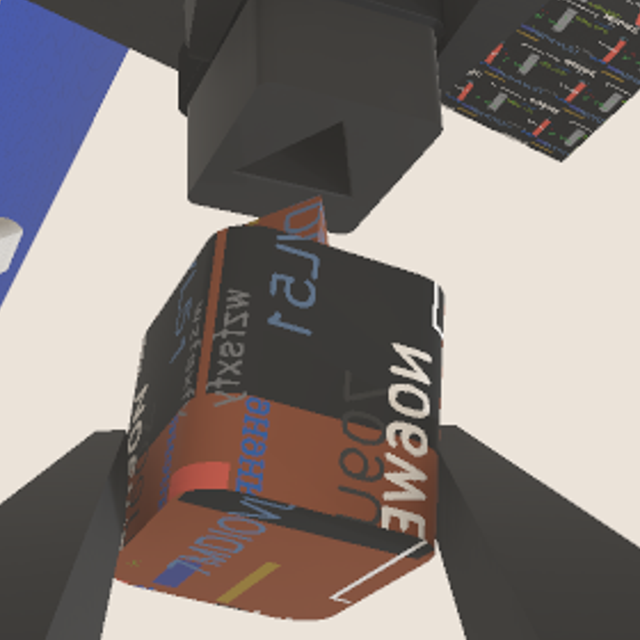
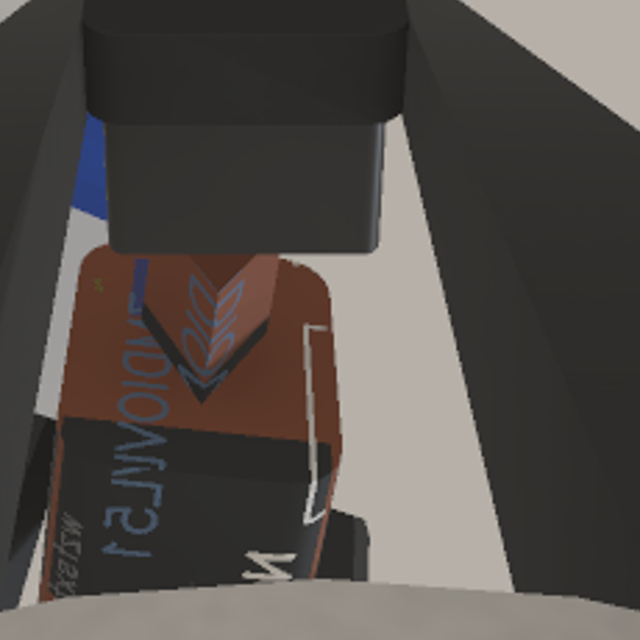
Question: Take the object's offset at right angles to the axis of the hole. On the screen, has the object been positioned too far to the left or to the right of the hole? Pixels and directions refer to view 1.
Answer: It has been positioned too far to the left.

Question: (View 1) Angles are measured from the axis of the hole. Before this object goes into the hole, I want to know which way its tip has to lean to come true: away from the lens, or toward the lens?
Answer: Toward the lens

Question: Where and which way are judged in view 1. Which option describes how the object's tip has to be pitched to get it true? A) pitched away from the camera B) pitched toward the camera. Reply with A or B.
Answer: B

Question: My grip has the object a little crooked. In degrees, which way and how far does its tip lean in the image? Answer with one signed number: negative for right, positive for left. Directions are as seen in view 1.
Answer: -6°

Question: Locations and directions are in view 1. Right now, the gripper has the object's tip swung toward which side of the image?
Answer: Right

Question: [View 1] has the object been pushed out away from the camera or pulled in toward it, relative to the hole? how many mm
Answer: pulled in toward the camera, 1.0 mm

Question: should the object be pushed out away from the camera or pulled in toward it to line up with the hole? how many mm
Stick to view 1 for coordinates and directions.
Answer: pushed out away from the camera, 1.0 mm

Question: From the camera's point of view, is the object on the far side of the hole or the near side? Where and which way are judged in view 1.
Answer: The near side
